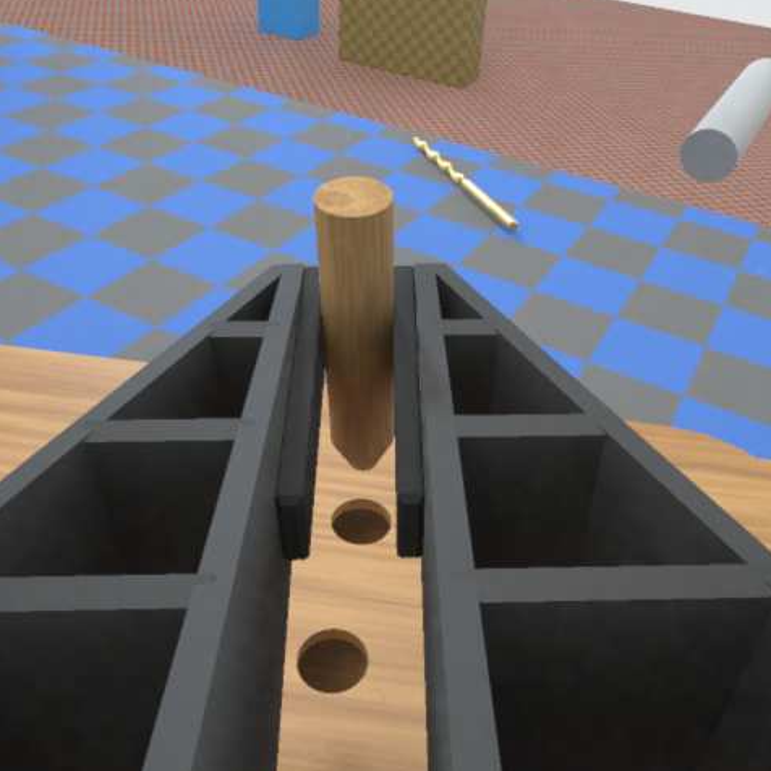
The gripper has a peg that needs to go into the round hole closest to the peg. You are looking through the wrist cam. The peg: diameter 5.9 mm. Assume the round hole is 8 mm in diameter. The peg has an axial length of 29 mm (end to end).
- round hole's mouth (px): [332, 659]
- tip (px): [363, 460]
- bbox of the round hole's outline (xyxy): [296, 628, 368, 693]
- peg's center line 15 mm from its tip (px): [358, 338]
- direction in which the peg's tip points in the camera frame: [-0.01, 0.80, 0.60]
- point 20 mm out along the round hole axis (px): [336, 536]
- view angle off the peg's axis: 42 degrees
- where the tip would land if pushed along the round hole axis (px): [353, 652]
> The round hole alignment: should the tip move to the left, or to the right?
left
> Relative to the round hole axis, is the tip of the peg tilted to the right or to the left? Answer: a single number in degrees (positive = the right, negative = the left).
4
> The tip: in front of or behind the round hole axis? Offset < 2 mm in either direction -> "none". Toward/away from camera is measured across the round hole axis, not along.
none
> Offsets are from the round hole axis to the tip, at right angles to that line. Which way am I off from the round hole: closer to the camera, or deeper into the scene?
Deeper into the scene.
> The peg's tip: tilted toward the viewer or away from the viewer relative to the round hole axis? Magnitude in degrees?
5 degrees away
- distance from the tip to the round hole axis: 2.5 mm
